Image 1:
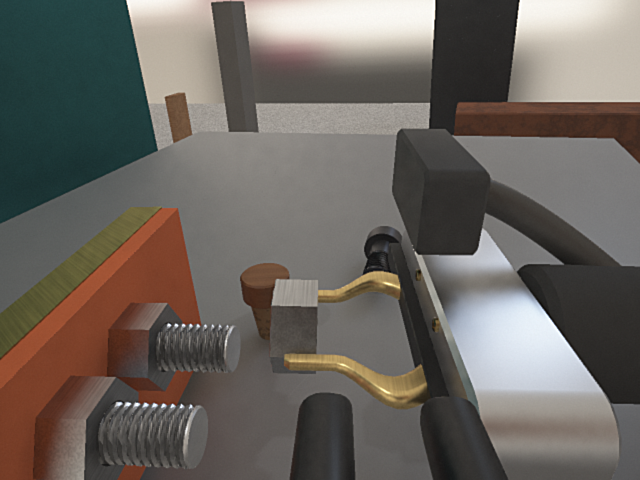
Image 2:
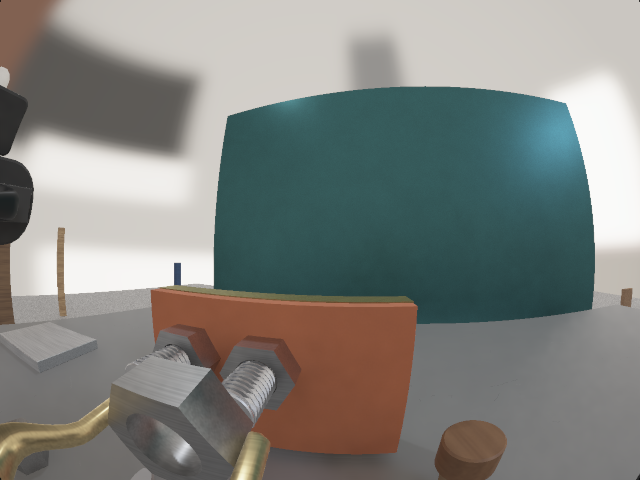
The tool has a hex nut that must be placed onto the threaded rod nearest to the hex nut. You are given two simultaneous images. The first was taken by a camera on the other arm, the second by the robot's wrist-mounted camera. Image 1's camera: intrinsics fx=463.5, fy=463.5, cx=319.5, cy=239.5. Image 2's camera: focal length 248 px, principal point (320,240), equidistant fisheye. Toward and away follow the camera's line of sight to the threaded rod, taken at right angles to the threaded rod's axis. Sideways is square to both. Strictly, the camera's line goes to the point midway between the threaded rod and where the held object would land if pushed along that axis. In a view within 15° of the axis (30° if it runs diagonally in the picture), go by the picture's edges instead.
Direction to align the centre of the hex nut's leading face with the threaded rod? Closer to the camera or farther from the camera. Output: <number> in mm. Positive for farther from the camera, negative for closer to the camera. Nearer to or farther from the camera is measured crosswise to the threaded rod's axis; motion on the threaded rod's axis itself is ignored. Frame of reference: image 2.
9.6
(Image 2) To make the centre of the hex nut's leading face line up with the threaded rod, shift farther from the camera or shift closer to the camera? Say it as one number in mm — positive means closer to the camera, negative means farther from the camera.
-9.6
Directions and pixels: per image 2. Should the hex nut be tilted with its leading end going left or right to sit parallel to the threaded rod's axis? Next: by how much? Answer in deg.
7 deg right
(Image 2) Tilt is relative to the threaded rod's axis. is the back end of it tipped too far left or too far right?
right
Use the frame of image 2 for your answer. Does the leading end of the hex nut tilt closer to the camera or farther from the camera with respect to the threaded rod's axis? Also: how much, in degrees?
0 deg
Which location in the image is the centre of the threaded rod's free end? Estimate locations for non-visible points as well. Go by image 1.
(234,348)
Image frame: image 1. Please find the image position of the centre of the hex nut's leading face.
(274,325)
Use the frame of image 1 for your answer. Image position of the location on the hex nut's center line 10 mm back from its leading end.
(299,326)
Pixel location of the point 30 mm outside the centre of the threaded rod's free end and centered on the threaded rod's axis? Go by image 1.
(305,350)
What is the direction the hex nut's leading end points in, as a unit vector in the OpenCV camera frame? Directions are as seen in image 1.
[-1.00, -0.02, 0.00]
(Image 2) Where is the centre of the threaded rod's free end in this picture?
(228,414)
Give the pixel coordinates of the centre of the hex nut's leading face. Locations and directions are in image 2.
(190,410)
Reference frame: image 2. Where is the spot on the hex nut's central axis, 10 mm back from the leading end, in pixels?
(174,431)
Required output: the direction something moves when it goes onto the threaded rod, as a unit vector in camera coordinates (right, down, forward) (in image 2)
[0.10, 0.07, 0.99]
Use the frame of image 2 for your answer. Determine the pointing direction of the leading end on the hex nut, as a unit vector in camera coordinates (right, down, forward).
[0.01, -0.01, 1.00]
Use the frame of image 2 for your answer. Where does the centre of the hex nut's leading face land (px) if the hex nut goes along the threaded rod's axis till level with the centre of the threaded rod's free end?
(219,383)
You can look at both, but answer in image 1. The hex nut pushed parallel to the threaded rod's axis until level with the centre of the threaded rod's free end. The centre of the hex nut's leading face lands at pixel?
(228,324)
